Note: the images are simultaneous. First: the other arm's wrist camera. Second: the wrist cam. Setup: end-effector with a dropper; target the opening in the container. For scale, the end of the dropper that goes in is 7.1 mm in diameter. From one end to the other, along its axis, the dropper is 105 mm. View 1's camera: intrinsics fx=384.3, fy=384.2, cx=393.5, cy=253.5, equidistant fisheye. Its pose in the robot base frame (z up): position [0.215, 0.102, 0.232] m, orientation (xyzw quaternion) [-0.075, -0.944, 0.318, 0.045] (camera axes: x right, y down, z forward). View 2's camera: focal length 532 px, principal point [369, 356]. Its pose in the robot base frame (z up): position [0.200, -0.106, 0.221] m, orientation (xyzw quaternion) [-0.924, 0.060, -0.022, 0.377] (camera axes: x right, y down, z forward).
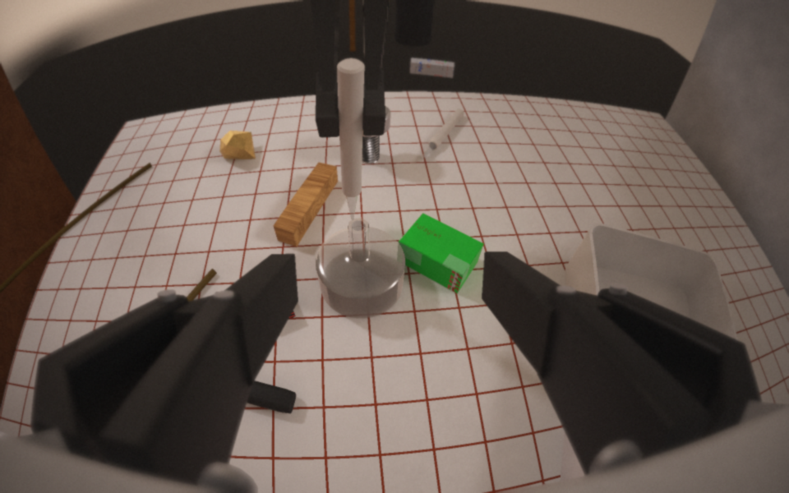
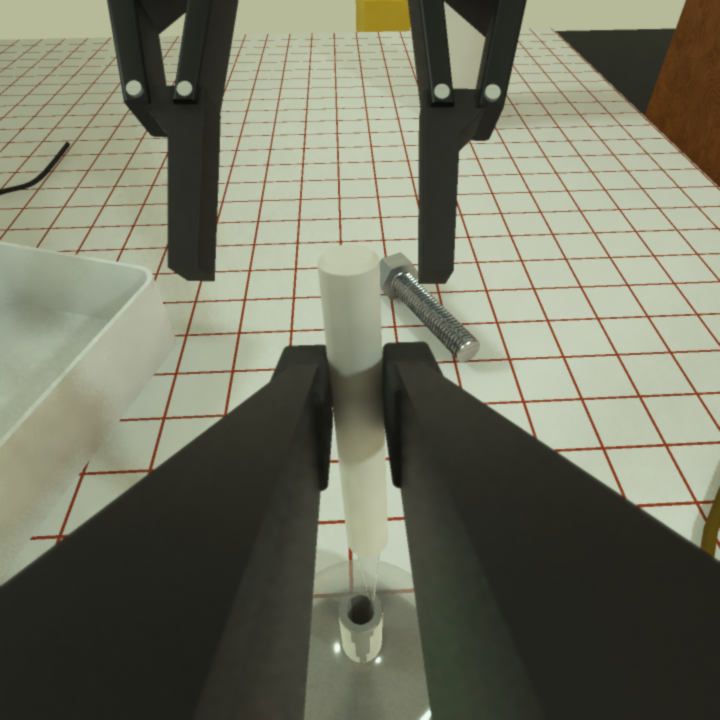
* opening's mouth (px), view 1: [358, 225]
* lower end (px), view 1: [352, 219]
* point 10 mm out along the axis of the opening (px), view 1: [357, 214]
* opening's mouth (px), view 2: [360, 609]
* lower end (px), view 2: [371, 598]
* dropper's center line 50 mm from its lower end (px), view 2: [363, 479]
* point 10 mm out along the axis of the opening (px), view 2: [360, 596]
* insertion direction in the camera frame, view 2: [0.00, 0.70, 0.71]
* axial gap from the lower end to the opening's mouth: 6.5 mm
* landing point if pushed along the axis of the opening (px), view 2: [371, 606]
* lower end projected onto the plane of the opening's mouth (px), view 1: [352, 226]
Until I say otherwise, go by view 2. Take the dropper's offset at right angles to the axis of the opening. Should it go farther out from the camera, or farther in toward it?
Farther in toward the camera, 0.7 mm.
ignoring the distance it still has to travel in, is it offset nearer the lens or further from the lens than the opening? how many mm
further from the lens, 0.7 mm
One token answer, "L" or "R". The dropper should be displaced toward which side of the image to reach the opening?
L
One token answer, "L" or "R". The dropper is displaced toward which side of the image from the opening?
R
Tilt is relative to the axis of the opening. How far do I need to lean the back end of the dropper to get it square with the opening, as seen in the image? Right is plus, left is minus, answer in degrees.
2°
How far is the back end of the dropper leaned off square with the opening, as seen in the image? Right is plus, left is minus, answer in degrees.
-2°
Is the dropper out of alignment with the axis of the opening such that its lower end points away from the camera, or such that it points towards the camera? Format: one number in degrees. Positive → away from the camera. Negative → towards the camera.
-9
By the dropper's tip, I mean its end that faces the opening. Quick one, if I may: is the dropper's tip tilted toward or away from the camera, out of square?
Toward
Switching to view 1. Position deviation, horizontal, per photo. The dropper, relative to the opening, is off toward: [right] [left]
Left
